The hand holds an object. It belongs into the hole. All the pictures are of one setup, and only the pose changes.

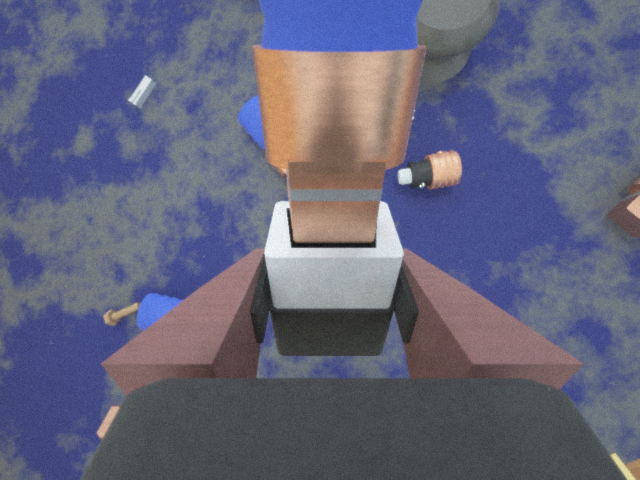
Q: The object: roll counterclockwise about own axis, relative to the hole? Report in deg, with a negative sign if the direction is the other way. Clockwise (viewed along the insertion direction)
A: 0

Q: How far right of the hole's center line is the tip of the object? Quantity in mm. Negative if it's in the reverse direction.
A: 0

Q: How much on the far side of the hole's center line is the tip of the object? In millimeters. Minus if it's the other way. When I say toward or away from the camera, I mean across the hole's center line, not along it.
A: 0

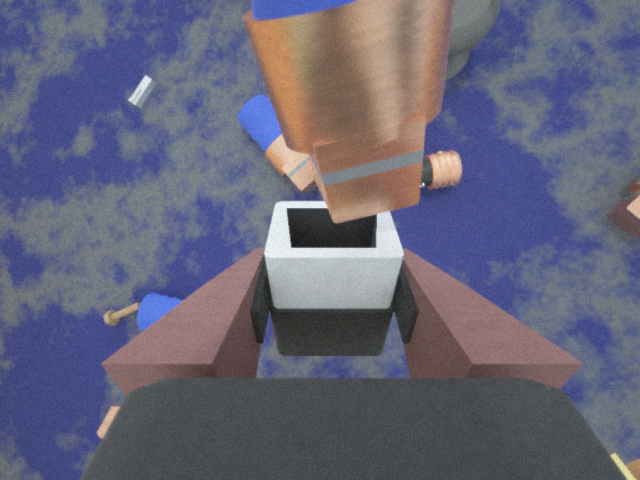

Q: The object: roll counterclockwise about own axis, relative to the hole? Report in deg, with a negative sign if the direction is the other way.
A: +6

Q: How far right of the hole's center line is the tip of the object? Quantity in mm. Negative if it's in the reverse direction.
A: +10

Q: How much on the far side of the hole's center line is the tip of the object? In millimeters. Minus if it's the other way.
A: +2

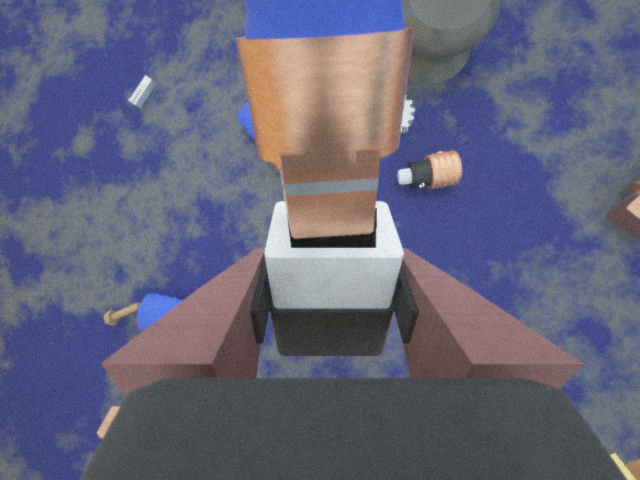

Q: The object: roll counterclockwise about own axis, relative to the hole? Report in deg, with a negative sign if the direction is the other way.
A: +3

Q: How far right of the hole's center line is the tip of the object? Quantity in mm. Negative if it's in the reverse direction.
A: -1

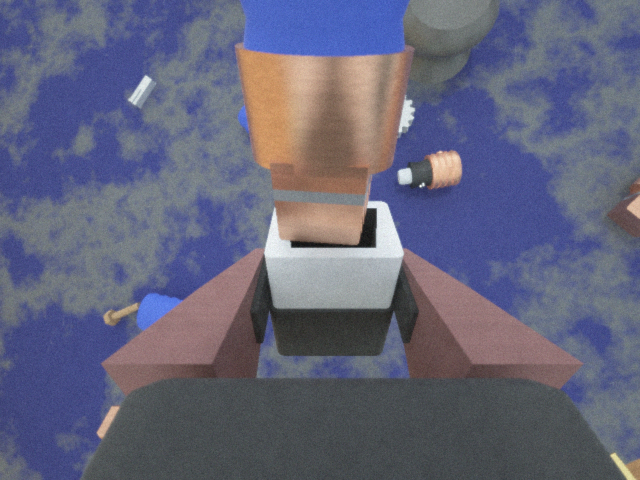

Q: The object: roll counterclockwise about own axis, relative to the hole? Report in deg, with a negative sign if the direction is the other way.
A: -6

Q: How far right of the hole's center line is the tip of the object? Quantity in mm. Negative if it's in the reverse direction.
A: -4

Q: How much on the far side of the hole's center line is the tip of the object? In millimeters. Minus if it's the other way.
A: 0

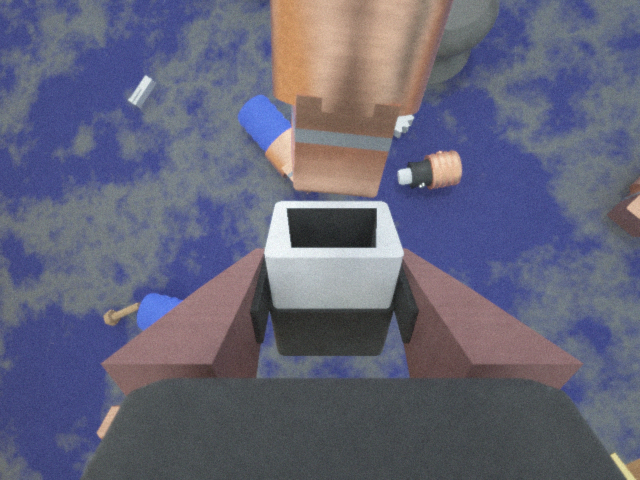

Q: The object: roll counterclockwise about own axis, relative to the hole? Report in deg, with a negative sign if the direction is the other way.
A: -2

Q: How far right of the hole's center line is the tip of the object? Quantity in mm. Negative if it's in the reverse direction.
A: 0

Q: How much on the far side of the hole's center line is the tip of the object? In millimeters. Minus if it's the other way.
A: +7

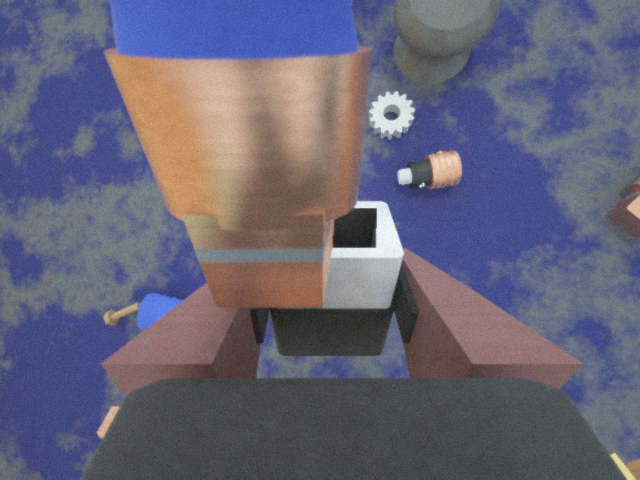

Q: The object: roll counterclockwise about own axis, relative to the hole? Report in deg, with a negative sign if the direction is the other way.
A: +1

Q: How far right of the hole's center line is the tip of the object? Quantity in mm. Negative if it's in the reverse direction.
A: -17

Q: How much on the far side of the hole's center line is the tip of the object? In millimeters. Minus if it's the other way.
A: -24

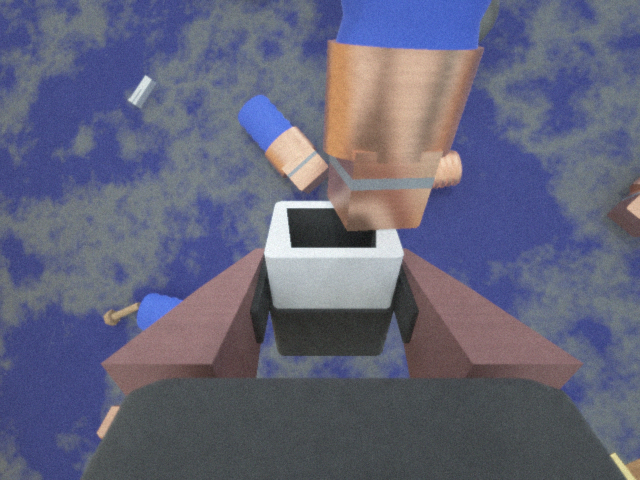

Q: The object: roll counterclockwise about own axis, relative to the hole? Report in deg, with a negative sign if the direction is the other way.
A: +7

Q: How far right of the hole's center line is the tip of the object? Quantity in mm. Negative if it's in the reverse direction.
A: +14

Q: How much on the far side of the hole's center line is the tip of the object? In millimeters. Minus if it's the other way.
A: +9

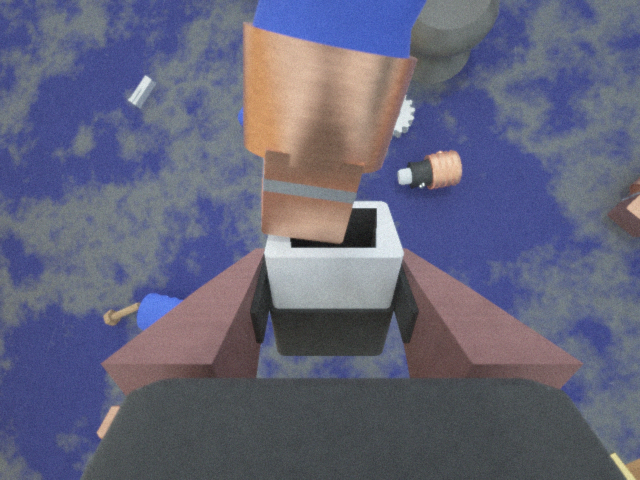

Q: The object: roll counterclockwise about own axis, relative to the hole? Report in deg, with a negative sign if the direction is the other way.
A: 0

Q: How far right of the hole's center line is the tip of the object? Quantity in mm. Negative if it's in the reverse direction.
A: -9

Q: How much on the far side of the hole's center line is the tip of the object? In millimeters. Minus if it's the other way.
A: 0
